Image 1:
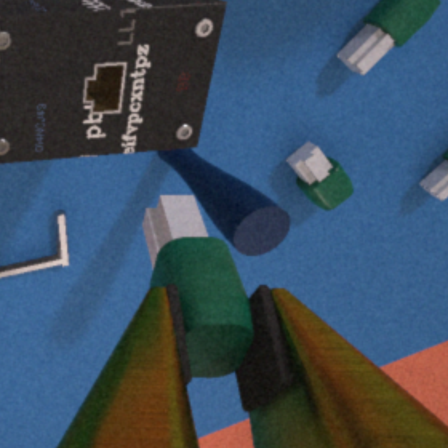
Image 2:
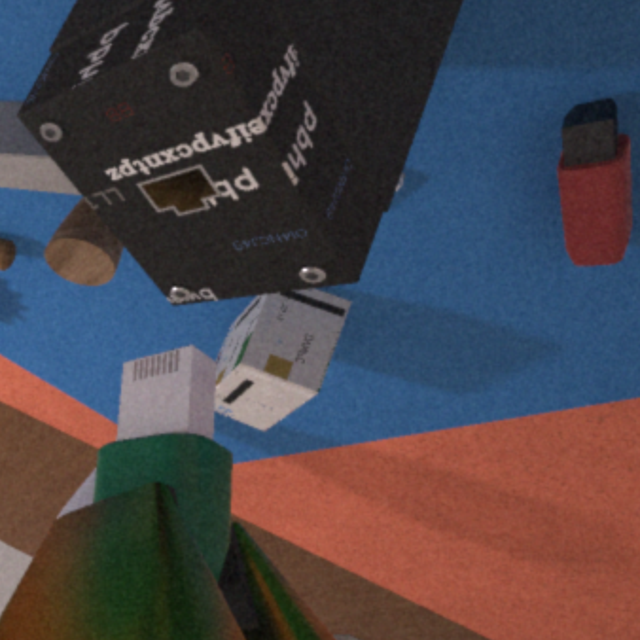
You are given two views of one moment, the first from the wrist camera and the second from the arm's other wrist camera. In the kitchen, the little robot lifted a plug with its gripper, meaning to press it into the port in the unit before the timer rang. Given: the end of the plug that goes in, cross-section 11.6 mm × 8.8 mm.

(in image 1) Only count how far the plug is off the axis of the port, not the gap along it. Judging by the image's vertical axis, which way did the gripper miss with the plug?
Down

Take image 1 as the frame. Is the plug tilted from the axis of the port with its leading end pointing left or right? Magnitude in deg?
11° right

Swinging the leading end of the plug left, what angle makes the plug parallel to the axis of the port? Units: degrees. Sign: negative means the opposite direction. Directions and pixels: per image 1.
11

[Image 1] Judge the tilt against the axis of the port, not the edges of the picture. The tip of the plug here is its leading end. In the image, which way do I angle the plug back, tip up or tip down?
Tip down

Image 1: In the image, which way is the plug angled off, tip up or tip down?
Tip up
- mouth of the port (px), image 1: (108, 89)
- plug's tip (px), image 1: (170, 215)
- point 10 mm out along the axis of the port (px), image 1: (122, 101)
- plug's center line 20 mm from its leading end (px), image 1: (192, 288)
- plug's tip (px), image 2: (168, 361)
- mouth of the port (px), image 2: (178, 189)
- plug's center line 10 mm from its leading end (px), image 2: (164, 419)
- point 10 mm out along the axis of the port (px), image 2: (159, 230)
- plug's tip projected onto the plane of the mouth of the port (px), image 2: (252, 165)
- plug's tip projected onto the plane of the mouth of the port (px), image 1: (104, 140)

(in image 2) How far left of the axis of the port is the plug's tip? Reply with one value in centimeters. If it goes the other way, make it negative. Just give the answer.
-1.00

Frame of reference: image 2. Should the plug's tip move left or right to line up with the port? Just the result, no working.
left
